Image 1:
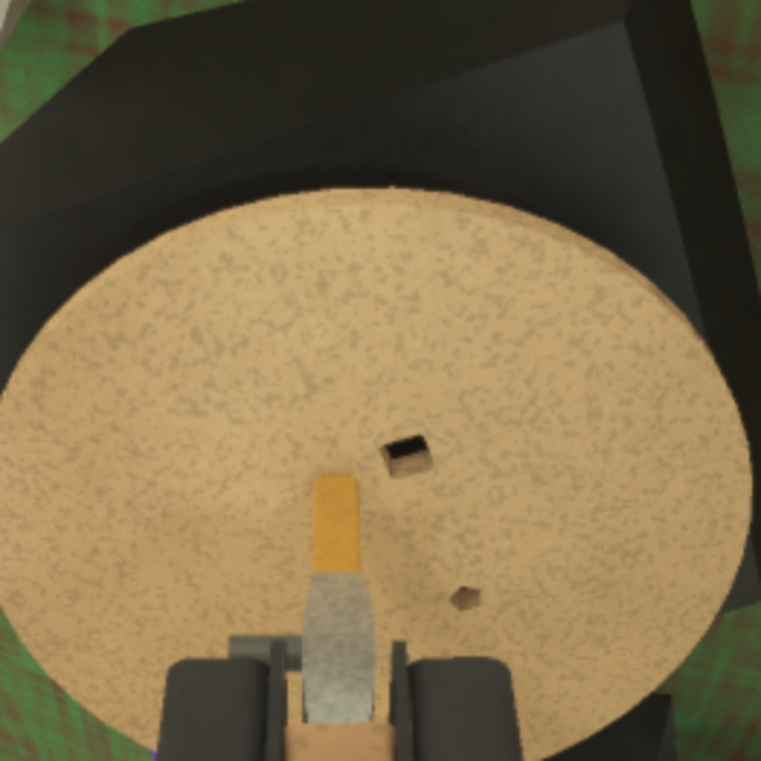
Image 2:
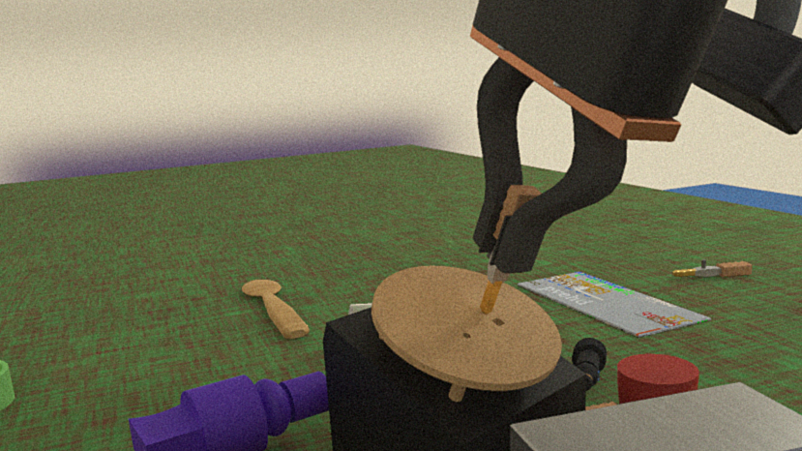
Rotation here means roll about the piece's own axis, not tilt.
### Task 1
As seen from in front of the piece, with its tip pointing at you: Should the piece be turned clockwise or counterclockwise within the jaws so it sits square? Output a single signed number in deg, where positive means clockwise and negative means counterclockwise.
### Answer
0
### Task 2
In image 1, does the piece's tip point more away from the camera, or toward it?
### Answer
away
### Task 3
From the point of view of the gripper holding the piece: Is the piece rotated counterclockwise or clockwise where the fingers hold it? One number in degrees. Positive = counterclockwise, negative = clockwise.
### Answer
0
